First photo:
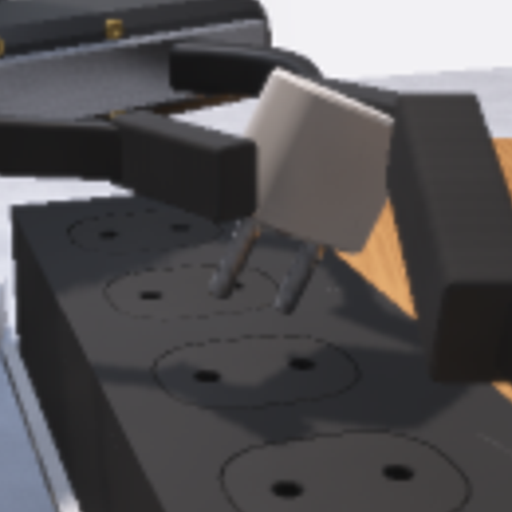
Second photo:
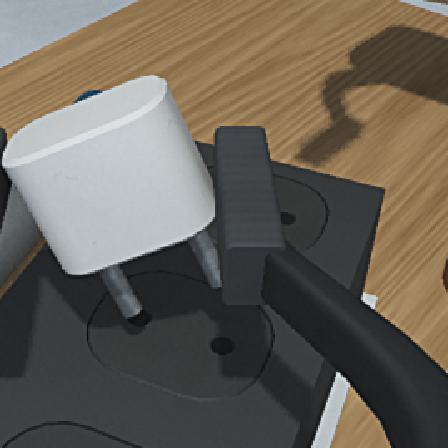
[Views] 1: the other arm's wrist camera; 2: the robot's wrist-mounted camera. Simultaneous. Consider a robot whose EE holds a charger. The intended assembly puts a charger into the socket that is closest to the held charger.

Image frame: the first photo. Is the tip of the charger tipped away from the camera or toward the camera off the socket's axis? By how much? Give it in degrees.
9° toward

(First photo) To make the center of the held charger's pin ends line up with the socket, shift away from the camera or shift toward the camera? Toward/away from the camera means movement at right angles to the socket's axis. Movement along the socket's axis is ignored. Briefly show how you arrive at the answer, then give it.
The first photo: tip at (250, 303), socket at (255, 369)
The second photo: tip at (176, 297), socket at (180, 330)
Let g be the gap along the axis, d the offset away from the first photo's camera, and s the offset to the right in the first photo
s ≈ -0.9 mm
In the first photo it looks 12.5 mm out along the axis: 0.91 g + 0.41 d = 12.5
In the second photo it looks 6.5 mm out along the axis: 0.66 g - 0.57 d + 0.49 s = 6.5
Solving: g = 12.6 mm, d = 2.4 mm
So: Toward

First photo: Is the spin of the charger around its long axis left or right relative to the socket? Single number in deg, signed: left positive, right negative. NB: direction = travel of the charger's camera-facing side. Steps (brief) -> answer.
Across its tip, its midline runs from (243, 298) to (257, 308)
Matched to the socket, that would run from (247, 299) to (254, 307)
So it's rolled about 24° right
So: -24

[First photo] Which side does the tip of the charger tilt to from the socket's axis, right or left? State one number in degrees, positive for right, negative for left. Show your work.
Tip at (250, 303)
30 mm back along its center line: (318, 161)
If it were straight, that would be at (250, 151)
The difference has a component of 69.0 px right
At about 5.4 px/mm, that's 69.0 / 5.4 = 12.8 mm
Its back end leans asin(12.8 / 30) = 25° that way, so its tip points left
So: -25

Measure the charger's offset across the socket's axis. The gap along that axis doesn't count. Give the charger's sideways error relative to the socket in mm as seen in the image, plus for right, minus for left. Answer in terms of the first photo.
-0.9 mm
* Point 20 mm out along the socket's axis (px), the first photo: (255, 271)
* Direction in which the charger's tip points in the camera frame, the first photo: [-0.42, 0.90, 0.13]
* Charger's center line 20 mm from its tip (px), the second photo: (134, 217)
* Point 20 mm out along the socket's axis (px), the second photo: (181, 262)
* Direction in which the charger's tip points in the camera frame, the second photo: [0.41, 0.82, 0.39]
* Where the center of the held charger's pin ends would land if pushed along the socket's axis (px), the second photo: (175, 339)
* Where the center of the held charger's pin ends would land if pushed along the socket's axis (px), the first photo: (250, 364)

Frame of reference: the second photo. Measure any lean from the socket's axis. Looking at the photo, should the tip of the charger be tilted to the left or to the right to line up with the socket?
To the left.

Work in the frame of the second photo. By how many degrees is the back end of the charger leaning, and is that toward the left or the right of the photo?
24°, toward the left.
